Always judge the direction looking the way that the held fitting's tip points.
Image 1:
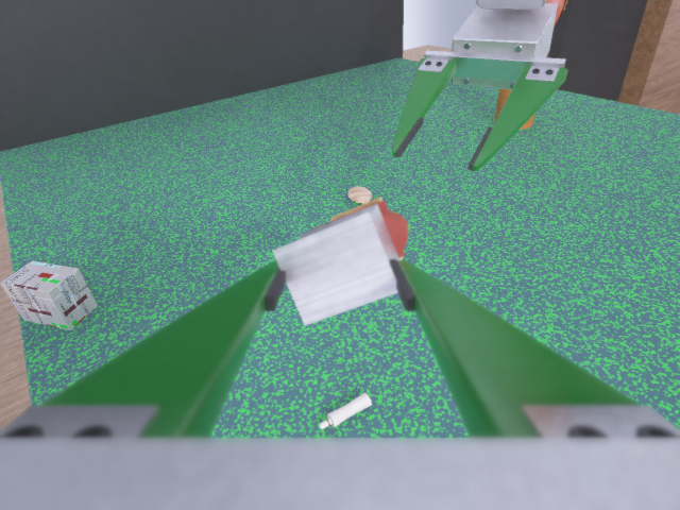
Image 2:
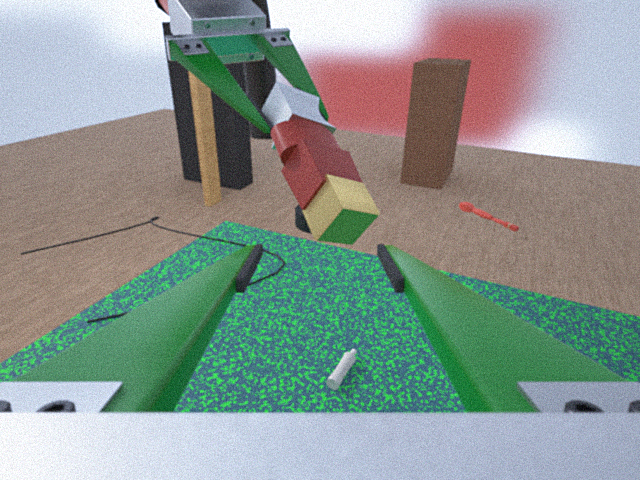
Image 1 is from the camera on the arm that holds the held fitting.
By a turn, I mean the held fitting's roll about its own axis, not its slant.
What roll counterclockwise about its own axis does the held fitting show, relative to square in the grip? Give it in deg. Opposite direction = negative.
23
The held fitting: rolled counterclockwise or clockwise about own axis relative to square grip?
Counterclockwise
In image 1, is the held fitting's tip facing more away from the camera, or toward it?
Away
